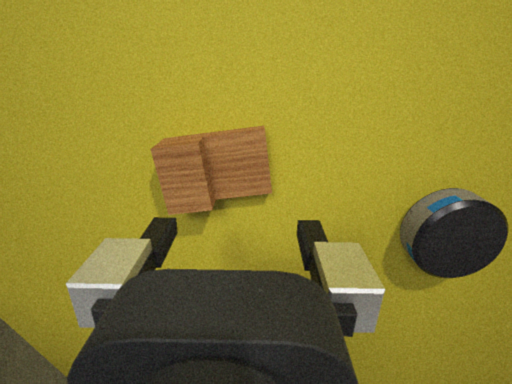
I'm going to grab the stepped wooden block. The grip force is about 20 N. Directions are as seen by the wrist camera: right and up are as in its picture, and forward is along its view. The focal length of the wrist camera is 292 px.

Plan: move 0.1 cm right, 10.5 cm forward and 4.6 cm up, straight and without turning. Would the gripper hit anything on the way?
Yes

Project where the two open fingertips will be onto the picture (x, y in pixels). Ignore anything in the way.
[208, 162] and [281, 163]
